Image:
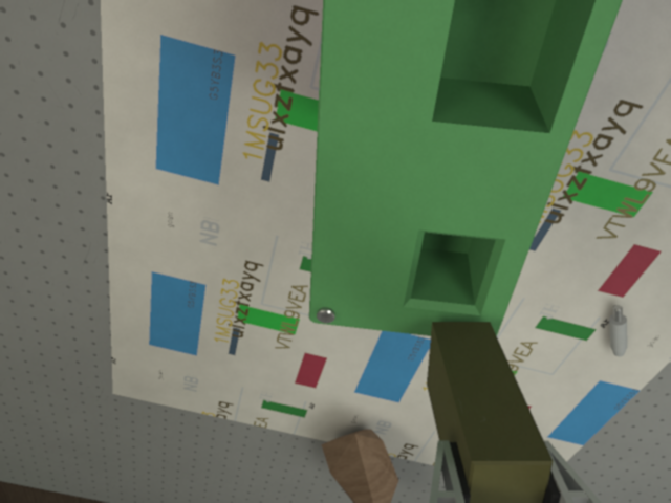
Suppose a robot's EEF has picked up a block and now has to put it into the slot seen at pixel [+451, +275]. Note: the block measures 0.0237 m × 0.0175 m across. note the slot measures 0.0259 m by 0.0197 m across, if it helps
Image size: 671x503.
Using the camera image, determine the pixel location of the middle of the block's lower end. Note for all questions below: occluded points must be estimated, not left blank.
(456, 352)
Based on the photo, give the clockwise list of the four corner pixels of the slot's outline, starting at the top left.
(424, 236), (496, 244), (475, 310), (410, 303)
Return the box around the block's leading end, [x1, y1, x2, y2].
[428, 322, 487, 381]
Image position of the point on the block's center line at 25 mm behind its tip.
(475, 408)
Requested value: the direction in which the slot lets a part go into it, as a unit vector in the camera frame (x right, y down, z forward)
[0.10, -0.64, 0.77]
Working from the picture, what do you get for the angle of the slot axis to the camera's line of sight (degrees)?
42 deg
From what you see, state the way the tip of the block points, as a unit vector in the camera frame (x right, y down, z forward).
[0.00, -0.44, 0.90]
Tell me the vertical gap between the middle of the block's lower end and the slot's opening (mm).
5.1 mm
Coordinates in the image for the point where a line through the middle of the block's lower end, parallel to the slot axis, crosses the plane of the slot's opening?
(455, 340)
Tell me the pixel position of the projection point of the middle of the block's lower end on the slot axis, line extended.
(452, 287)
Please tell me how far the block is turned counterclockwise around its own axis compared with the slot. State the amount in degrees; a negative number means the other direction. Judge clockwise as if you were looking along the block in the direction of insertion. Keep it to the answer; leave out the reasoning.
+4
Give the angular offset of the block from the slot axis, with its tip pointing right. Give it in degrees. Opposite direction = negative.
-8
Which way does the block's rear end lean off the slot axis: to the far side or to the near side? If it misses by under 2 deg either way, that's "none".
near side
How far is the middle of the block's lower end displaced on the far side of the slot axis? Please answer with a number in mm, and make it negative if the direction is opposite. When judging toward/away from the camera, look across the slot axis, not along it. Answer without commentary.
+27.9
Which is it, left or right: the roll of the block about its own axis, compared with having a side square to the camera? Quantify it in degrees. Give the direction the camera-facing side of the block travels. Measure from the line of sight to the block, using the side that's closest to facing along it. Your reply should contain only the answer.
right, 20 deg
